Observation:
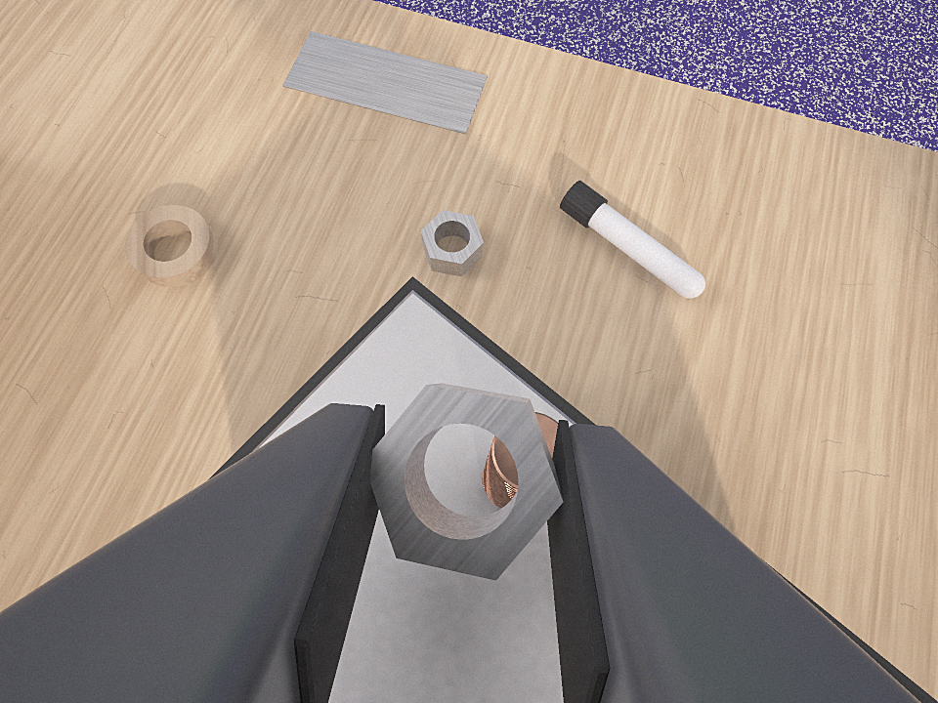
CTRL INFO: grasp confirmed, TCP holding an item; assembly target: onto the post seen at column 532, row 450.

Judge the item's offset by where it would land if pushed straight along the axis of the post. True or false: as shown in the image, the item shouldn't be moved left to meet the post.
True

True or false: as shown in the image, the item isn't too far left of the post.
False

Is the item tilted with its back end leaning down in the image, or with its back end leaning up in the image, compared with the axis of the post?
down

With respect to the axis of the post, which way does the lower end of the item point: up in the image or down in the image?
up

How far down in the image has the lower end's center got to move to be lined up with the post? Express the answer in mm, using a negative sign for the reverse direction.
-3.7

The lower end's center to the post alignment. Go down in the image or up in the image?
up

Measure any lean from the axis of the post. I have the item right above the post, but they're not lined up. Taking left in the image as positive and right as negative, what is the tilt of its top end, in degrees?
9°

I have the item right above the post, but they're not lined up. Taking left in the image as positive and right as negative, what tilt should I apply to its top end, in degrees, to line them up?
-9°
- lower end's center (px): (473, 466)
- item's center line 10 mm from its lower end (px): (460, 480)
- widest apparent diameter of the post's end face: 82 px
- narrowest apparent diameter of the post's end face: 78 px
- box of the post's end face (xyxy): [491, 411, 572, 491]
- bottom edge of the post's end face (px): (533, 491)
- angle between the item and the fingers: 30 degrees
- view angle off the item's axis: 12 degrees
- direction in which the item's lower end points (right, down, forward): [0.13, 0.04, 0.99]

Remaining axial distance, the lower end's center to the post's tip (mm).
Hard to tell from nearly end-on: roughly 8 to 19 mm. A side view would settle it.
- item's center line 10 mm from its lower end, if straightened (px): (474, 453)
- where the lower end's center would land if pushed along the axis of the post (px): (471, 476)
